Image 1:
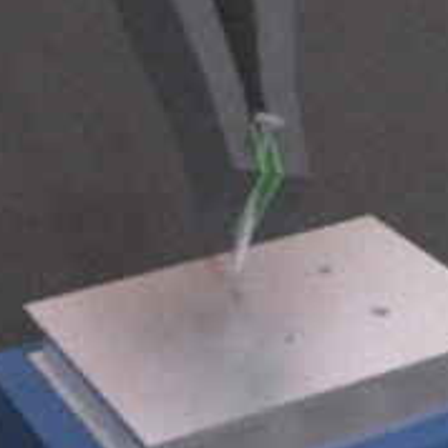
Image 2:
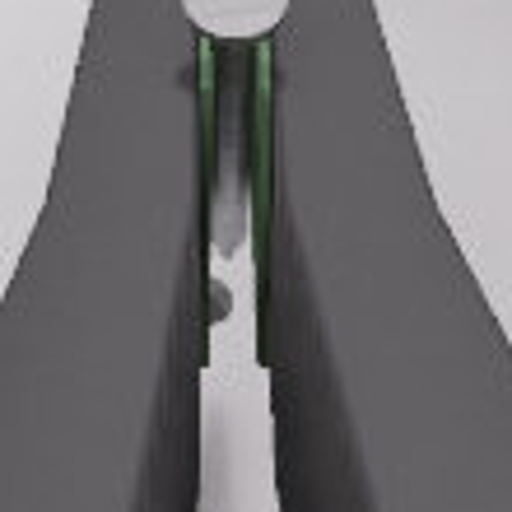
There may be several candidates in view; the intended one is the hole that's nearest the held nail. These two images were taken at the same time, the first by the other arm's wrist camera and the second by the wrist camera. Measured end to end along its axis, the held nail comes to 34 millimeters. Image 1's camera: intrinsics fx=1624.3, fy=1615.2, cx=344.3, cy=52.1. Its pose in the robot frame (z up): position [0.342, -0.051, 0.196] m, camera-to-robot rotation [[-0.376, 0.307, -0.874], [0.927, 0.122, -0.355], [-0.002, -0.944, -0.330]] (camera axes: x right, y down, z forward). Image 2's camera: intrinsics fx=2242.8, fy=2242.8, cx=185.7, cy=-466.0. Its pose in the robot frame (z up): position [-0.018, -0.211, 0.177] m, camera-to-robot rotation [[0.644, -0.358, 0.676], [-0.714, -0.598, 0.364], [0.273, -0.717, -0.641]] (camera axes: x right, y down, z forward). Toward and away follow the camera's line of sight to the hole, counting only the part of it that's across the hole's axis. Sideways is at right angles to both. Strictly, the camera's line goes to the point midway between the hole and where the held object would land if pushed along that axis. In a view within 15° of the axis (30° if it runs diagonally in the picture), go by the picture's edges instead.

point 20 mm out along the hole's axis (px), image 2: [293, 145]
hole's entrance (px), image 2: [207, 299]
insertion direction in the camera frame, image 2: [-0.27, 0.72, 0.64]

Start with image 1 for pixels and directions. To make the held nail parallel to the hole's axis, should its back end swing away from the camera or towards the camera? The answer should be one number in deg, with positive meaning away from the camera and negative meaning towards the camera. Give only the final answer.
-9

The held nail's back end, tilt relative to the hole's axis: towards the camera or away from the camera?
away
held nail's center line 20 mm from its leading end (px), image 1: [255, 183]
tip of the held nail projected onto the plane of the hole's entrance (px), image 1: [234, 295]
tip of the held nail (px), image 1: [233, 274]
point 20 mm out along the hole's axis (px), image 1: [231, 207]
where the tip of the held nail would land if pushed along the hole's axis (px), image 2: [207, 293]
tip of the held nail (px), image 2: [227, 258]
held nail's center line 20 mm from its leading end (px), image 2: [231, 112]

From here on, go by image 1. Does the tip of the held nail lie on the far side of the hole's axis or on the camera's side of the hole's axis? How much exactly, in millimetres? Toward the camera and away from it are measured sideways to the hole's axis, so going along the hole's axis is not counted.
0 mm
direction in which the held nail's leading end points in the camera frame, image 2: [0.00, 0.69, 0.72]
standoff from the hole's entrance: 5 mm

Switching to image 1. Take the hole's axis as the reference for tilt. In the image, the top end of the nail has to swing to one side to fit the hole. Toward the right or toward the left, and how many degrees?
Toward the left, 14°
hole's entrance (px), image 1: [233, 294]
